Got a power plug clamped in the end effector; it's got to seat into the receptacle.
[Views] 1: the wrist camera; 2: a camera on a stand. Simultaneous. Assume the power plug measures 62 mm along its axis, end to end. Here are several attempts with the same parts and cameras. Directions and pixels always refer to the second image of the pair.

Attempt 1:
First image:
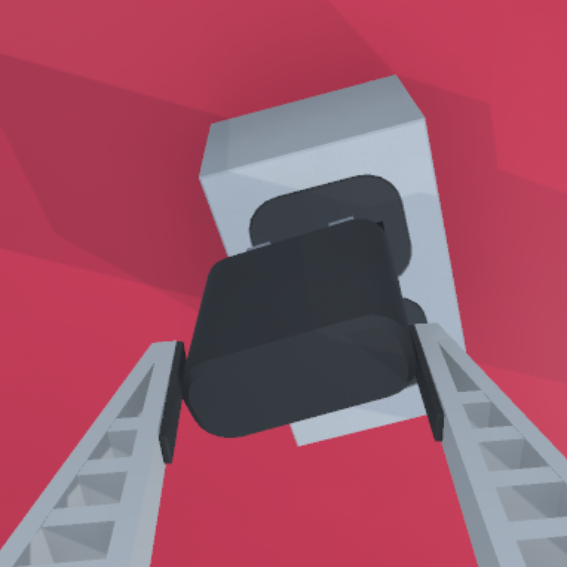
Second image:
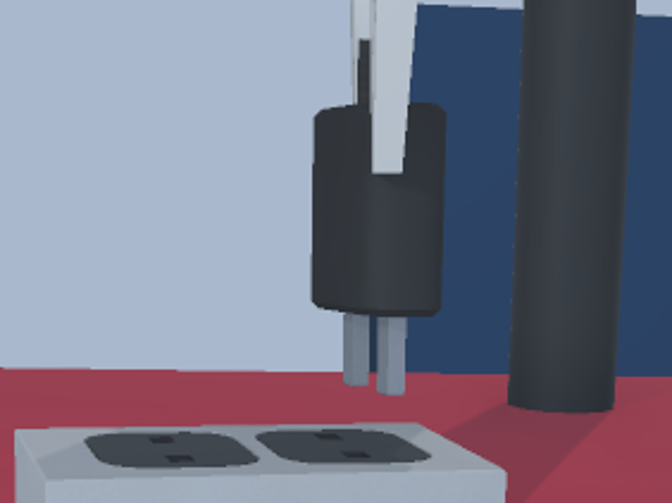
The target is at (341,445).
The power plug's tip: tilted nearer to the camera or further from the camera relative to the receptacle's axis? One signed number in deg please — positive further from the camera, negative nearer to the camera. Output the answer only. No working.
-3
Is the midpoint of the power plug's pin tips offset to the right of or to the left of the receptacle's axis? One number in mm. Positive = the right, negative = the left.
6
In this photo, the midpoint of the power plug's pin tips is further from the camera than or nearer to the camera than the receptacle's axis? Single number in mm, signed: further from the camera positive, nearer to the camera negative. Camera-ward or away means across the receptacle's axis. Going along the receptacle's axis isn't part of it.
9
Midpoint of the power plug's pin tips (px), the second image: (372,390)

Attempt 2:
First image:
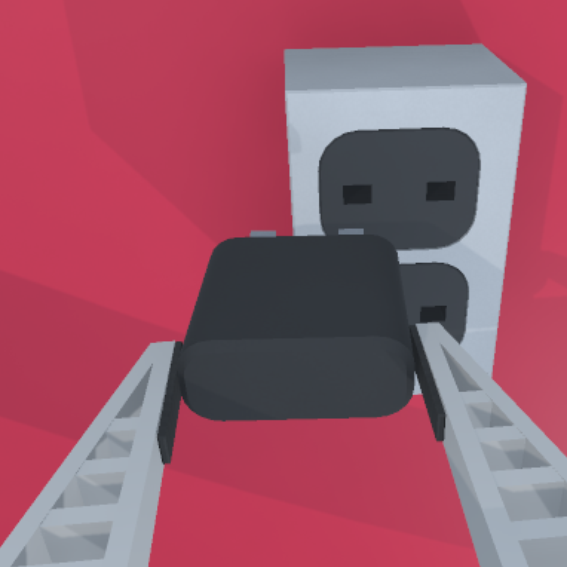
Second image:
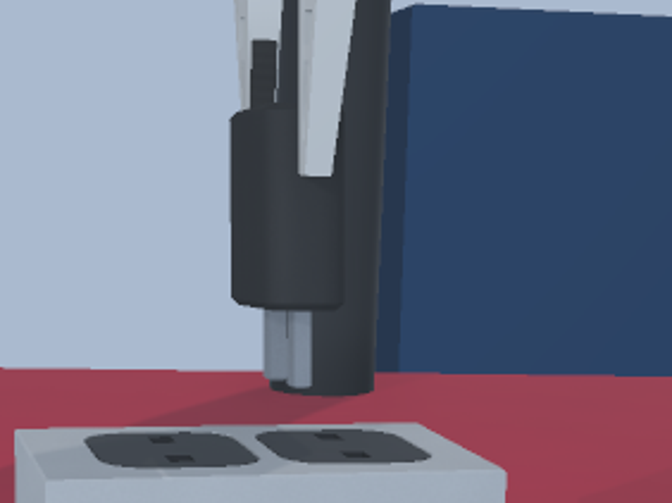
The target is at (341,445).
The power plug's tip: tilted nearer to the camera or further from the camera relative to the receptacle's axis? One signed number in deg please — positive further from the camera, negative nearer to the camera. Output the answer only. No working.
-3
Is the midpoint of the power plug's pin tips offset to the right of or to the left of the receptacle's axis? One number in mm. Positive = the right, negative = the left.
-13
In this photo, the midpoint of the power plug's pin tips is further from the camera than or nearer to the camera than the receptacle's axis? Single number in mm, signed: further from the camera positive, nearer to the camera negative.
22
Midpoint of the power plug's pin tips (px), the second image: (286,383)

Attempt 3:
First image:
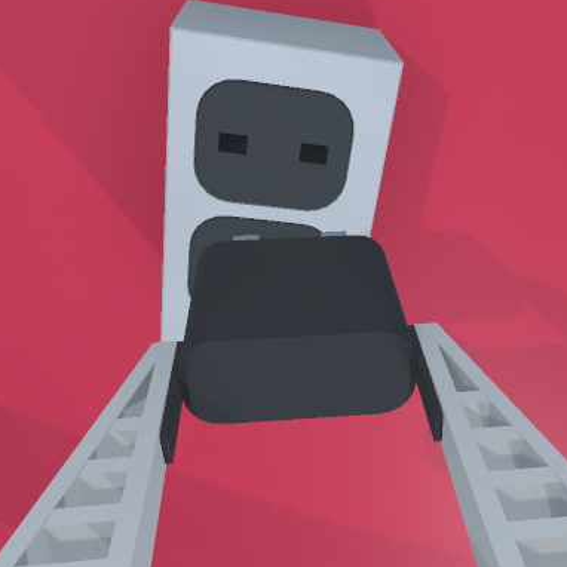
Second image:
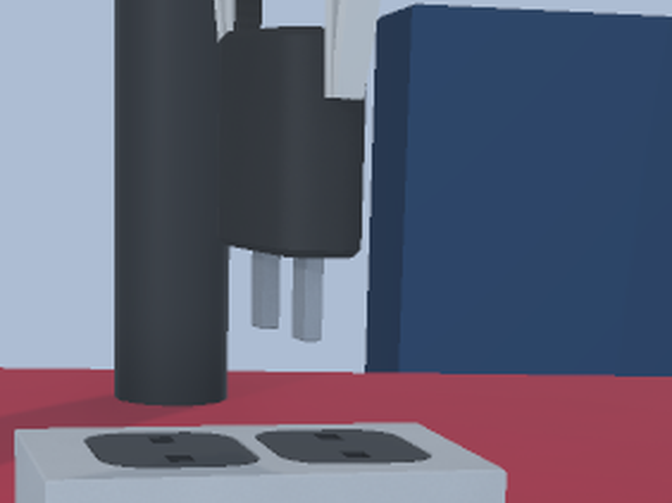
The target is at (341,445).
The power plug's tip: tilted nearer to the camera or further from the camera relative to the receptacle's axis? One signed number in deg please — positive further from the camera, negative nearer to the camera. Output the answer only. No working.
0
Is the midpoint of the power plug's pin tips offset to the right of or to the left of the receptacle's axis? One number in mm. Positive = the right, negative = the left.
-13
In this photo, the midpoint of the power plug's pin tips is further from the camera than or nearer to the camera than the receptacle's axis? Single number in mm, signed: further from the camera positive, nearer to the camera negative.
-9
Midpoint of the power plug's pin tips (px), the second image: (285,333)
